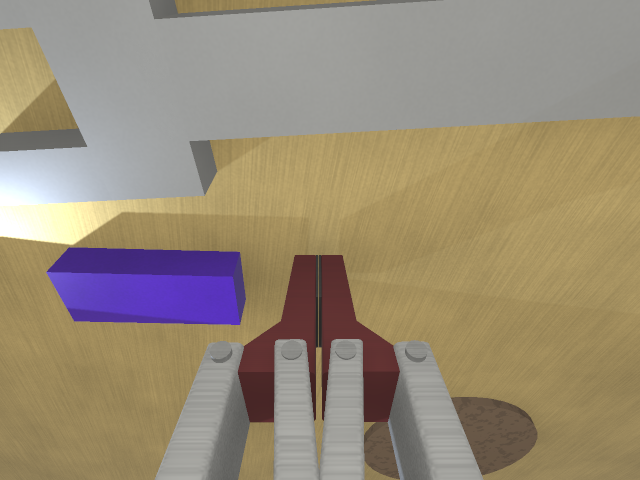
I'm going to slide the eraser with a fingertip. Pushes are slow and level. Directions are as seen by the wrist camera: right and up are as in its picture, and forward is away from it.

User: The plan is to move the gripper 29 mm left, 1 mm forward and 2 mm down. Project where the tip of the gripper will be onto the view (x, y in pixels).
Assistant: (229, 285)

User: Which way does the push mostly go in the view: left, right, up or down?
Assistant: left

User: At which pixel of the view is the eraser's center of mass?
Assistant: (156, 286)

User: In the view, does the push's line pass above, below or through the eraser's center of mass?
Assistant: Through it

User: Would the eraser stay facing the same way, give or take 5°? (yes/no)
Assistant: yes

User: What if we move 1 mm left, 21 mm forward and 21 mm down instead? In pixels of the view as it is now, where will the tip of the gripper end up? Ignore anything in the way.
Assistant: (315, 329)
